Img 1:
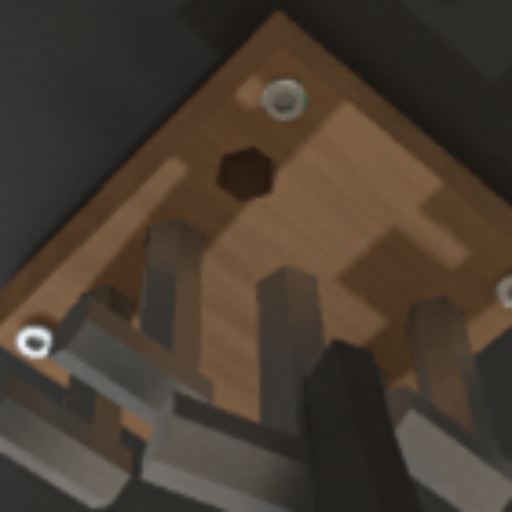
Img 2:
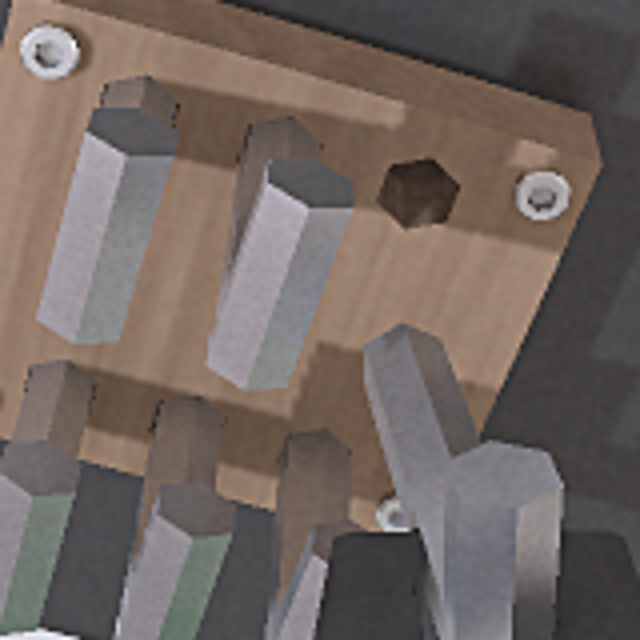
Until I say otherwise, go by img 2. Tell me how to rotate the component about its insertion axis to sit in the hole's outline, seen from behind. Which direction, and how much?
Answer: Clockwise, 18 degrees
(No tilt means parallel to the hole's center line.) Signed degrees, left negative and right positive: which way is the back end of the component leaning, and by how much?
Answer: +9°
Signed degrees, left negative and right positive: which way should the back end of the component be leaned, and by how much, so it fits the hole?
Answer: -9°
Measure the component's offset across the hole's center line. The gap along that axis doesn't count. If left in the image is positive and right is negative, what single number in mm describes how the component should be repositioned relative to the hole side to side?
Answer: -3 mm
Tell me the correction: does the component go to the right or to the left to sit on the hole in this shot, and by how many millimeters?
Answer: To the right, 3 millimeters
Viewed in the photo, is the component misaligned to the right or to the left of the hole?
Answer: Left
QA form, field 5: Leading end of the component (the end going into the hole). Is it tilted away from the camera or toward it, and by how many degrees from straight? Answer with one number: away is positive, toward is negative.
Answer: 4°
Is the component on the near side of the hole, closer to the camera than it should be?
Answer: No
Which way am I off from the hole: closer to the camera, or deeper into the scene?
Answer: Deeper into the scene.
